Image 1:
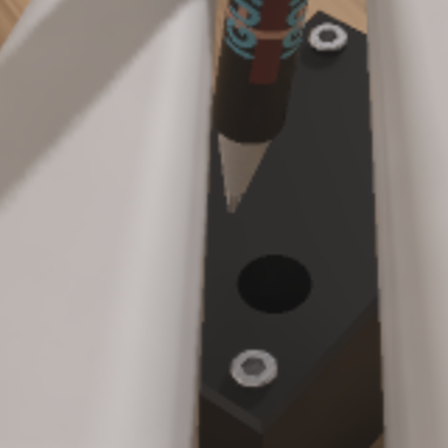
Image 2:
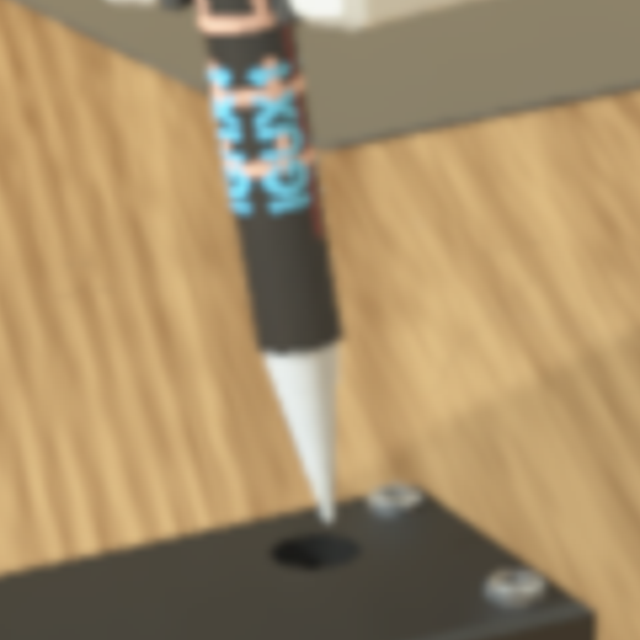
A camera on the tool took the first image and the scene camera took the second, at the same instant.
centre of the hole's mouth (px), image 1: (274, 283)
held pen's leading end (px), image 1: (231, 209)
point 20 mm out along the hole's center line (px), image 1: (273, 181)
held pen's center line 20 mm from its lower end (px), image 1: (250, 101)
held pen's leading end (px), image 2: (329, 518)
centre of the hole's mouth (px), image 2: (315, 551)
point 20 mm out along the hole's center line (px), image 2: (305, 356)
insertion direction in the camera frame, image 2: [-0.02, 0.92, 0.40]
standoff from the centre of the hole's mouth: 6.7 mm
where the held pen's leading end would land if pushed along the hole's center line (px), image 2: (332, 583)
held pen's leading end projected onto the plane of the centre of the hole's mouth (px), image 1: (233, 242)
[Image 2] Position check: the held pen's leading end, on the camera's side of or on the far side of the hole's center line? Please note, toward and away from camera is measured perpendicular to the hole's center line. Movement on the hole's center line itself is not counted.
camera's side
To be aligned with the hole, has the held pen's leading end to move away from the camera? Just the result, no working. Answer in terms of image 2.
yes
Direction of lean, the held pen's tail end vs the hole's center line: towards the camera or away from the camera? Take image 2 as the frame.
away
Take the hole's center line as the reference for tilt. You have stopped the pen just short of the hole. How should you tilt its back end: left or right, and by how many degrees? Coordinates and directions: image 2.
Right, 6°
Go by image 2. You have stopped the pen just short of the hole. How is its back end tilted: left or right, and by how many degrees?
Left, 6°
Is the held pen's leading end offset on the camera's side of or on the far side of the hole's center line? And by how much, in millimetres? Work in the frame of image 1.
6.5 mm to the far side
